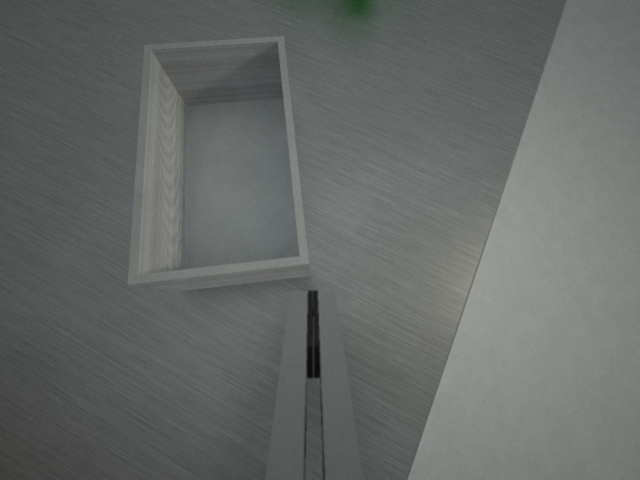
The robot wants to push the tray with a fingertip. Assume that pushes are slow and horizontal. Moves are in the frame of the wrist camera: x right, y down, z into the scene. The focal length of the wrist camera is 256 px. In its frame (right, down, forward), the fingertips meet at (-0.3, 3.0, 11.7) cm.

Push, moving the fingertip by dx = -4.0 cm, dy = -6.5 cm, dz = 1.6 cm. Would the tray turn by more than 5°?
No
